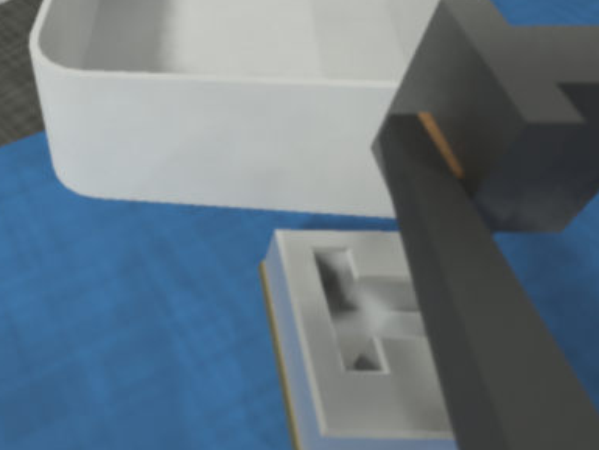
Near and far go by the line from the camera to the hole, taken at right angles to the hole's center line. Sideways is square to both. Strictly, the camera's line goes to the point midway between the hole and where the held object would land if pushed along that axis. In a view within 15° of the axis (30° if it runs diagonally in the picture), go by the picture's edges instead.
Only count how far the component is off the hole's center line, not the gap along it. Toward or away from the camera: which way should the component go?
Toward the camera
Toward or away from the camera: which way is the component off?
Away from the camera
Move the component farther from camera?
No
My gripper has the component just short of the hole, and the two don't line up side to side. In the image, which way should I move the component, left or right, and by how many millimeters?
Left, 0.9 mm
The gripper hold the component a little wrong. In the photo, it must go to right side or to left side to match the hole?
Left side
